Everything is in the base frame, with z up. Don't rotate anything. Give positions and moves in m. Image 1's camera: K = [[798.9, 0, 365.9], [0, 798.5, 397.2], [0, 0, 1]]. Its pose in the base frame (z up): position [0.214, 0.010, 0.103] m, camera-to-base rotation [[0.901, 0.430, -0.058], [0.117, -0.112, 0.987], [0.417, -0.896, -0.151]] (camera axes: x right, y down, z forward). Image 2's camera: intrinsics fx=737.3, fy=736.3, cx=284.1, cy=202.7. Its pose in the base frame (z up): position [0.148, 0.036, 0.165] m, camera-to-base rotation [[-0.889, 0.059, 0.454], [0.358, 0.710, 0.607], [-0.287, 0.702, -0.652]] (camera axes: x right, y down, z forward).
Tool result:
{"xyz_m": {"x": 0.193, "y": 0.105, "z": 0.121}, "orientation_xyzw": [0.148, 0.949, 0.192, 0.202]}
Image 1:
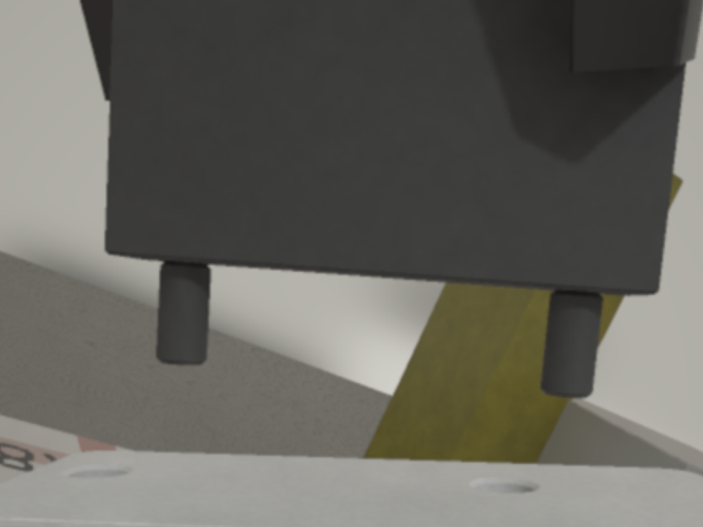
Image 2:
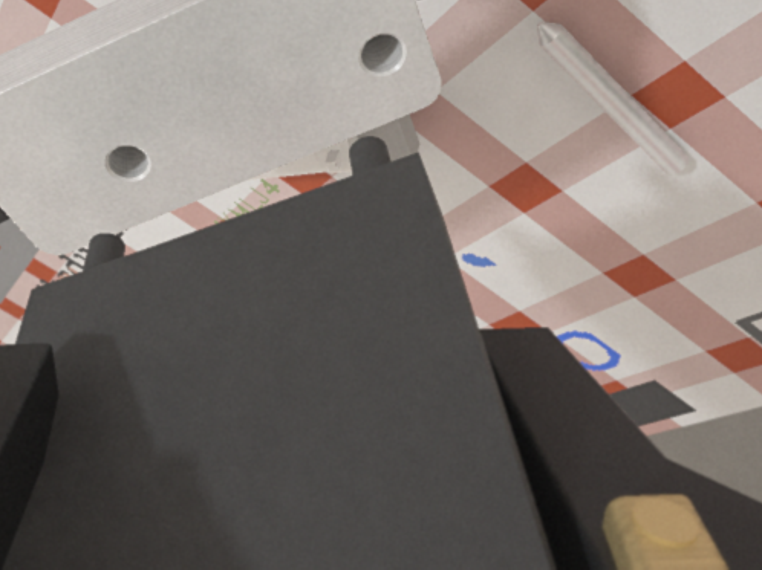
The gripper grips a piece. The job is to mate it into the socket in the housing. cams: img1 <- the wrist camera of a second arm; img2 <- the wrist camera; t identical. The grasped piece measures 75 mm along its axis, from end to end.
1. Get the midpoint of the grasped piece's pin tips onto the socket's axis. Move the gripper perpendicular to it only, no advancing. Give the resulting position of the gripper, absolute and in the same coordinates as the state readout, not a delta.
{"x": 0.187, "y": 0.098, "z": 0.118}
